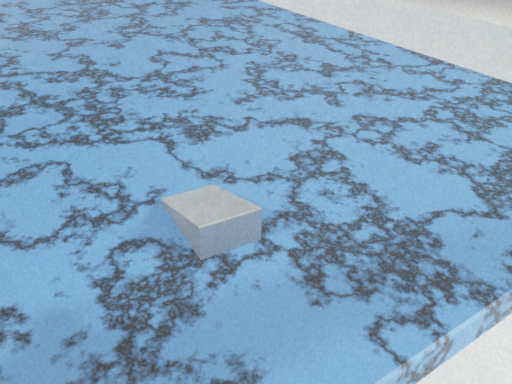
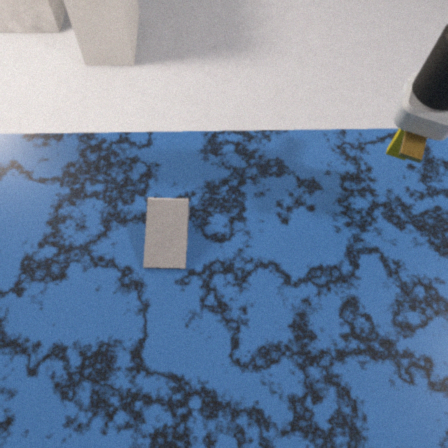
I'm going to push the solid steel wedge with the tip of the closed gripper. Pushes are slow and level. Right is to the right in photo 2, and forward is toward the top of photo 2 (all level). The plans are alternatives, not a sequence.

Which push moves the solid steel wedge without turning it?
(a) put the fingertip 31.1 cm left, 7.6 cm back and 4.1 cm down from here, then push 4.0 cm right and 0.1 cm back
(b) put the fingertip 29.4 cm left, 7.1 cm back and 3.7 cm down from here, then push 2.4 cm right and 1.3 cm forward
(a)

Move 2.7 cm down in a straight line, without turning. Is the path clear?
Yes

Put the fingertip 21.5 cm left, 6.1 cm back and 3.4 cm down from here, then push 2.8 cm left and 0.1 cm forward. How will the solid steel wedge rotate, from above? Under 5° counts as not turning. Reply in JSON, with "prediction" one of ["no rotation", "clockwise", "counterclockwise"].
{"prediction": "counterclockwise"}
